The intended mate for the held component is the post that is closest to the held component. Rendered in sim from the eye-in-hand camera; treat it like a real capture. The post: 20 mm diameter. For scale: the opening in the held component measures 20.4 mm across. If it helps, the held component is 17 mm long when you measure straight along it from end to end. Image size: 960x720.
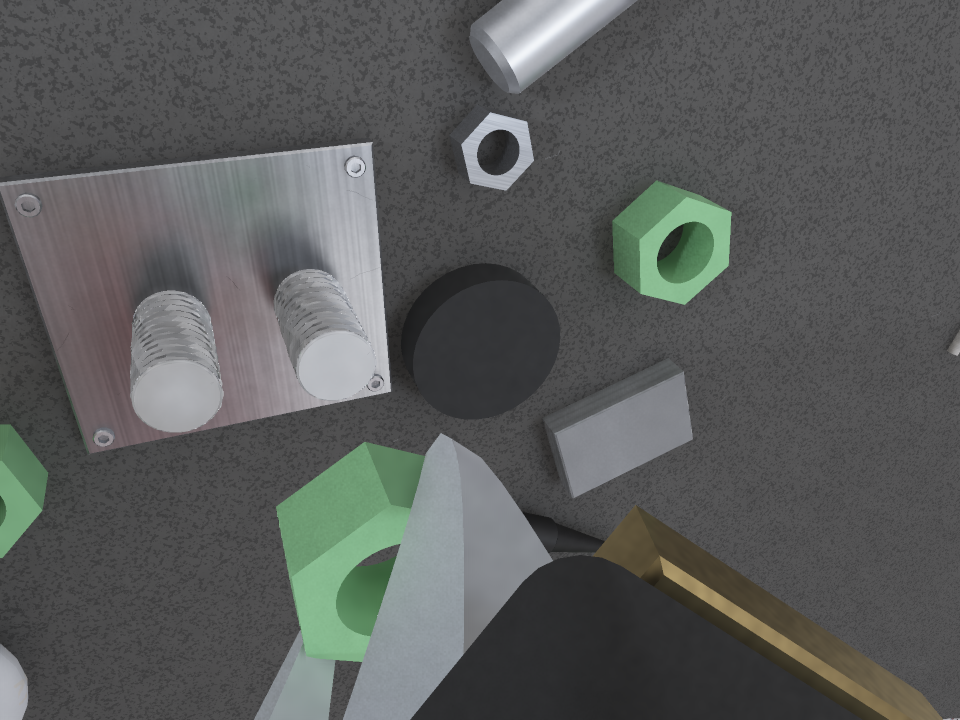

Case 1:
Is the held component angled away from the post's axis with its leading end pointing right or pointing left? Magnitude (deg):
0 deg

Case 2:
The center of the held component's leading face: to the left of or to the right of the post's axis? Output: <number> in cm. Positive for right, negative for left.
-0.5

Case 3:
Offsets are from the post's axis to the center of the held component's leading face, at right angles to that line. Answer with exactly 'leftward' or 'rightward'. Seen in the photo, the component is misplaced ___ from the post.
leftward
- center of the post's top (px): x=337, y=367
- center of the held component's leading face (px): x=372, y=523
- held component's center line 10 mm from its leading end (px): x=387, y=561
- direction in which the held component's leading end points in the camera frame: [-0.35, -0.49, 0.80]
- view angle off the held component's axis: 43 deg
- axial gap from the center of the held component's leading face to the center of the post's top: 5.5 cm
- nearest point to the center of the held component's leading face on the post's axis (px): x=398, y=515
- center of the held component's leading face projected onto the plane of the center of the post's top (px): x=317, y=372
